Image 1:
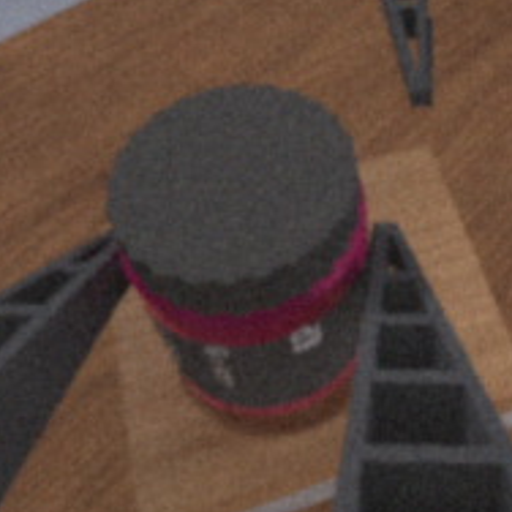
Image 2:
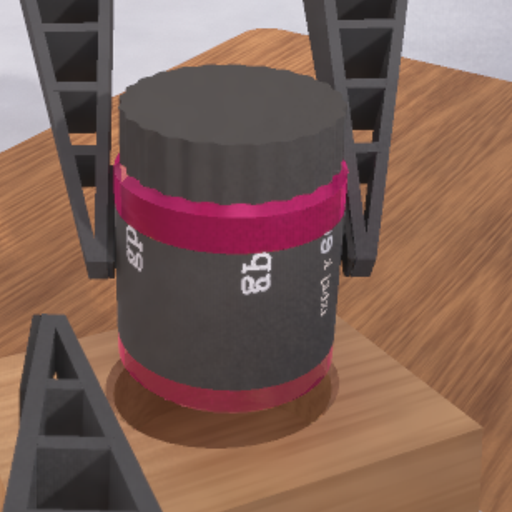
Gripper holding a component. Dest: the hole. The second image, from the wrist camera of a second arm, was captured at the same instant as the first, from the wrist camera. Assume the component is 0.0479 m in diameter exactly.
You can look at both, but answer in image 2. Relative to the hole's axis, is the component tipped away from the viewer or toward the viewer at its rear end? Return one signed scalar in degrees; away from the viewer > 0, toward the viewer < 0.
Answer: -6
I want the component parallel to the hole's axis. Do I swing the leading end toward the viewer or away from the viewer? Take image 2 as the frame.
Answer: Toward
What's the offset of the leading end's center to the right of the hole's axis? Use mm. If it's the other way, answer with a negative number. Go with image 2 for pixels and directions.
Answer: 1
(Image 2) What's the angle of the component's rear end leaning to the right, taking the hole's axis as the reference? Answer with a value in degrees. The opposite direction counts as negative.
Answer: 4
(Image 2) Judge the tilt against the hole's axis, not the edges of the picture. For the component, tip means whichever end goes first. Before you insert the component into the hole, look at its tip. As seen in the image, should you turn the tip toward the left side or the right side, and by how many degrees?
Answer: The right side, 4 degrees
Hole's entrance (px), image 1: (282,326)
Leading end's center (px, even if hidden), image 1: (275,319)
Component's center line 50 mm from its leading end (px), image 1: (242,203)
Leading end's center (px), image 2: (224,350)
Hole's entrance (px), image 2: (220,379)
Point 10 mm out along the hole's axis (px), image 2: (218,340)
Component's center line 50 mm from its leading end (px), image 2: (230,147)
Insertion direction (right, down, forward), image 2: [0.08, 0.94, 0.33]
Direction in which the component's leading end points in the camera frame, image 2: [0.01, 0.91, 0.42]
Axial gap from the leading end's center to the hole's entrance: 7 mm
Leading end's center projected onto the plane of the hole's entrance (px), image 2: (225,377)
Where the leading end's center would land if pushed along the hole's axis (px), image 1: (277,329)
